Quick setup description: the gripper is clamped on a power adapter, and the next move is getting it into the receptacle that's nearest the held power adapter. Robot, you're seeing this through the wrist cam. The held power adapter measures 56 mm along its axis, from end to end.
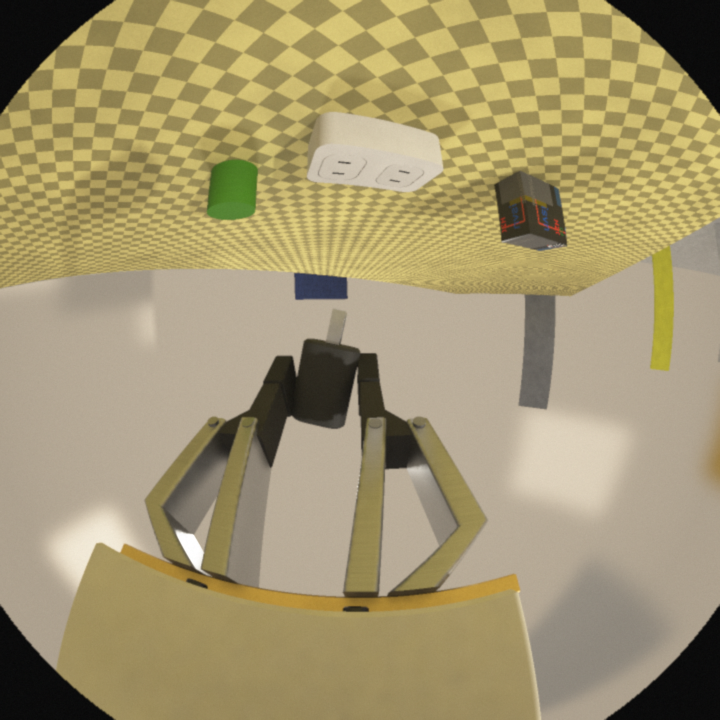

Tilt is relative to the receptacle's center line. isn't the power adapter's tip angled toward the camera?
no

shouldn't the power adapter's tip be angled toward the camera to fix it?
yes

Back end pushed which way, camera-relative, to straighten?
Away from the camera.

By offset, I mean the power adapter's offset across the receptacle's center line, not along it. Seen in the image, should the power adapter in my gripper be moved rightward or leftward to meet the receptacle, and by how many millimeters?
Rightward, 2.3 mm

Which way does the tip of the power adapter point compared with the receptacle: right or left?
Right

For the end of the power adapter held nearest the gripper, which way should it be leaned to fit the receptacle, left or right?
right

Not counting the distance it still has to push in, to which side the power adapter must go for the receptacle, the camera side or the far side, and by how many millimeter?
To the far side, 2.1 mm.
